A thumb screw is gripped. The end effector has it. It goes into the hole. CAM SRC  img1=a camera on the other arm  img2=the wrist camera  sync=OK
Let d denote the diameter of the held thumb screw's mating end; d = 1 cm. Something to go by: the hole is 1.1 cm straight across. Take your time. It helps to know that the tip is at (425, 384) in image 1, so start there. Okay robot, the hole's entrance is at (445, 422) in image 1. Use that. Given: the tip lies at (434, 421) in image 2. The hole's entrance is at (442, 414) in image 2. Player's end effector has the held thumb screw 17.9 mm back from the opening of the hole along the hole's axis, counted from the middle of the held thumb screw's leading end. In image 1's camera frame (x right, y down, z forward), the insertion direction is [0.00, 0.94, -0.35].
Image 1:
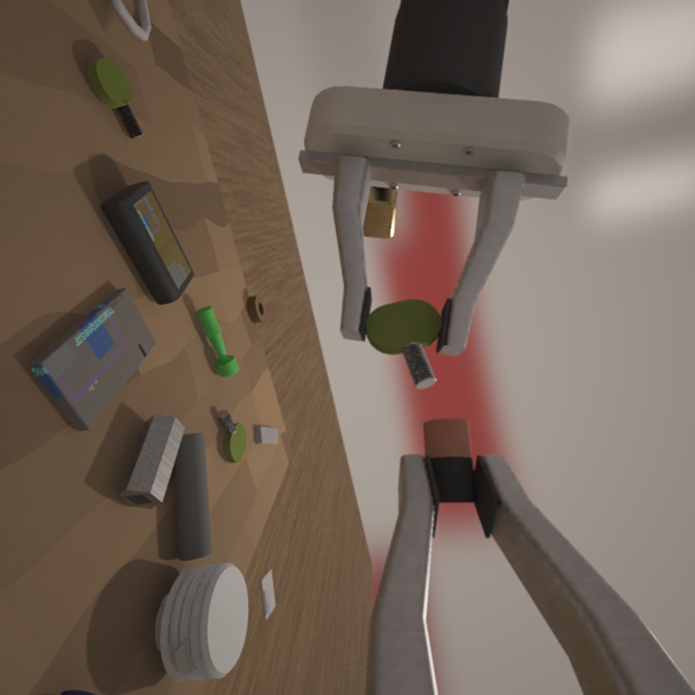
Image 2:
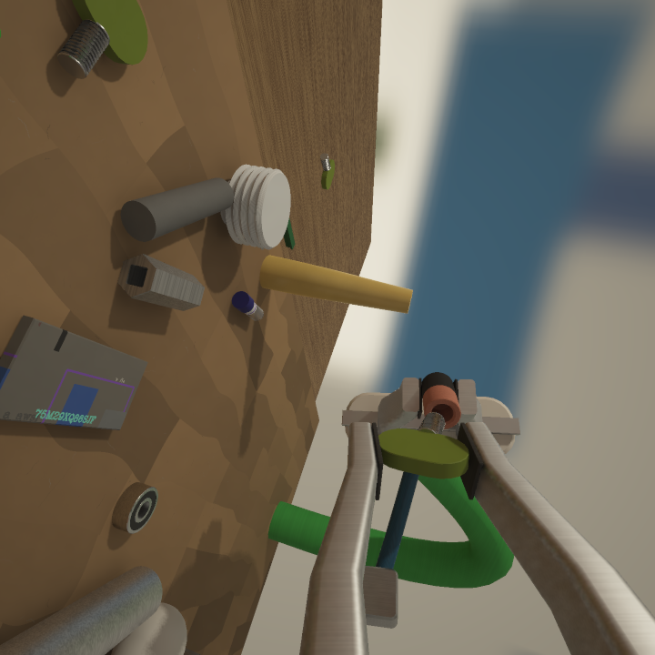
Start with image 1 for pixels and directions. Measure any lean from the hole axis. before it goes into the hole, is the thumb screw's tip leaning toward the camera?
yes

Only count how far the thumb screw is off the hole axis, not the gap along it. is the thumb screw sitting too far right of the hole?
no

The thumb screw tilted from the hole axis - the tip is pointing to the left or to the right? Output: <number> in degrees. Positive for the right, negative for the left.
+16

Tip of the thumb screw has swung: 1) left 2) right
2

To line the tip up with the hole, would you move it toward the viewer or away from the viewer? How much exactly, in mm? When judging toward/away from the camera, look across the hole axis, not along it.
5.4 mm toward

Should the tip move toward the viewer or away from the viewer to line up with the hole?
toward

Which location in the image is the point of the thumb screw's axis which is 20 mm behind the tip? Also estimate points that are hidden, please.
(411, 346)

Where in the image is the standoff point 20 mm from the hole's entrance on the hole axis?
(441, 375)

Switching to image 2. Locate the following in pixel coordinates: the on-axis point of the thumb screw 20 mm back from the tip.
(426, 439)

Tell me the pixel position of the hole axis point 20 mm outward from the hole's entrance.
(447, 437)

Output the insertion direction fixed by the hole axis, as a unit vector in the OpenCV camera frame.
[0.17, -0.33, 0.93]

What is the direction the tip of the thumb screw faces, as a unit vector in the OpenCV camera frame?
[0.42, -0.16, 0.89]

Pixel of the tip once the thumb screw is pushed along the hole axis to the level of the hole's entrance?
(431, 402)

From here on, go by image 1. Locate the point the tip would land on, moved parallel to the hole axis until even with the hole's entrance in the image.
(428, 425)

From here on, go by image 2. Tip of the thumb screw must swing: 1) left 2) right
1

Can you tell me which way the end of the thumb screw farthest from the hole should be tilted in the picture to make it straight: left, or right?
Right

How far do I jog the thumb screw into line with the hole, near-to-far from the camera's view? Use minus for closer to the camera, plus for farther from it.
+7.7 mm

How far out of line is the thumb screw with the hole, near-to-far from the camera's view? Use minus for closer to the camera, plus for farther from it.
-7.7 mm
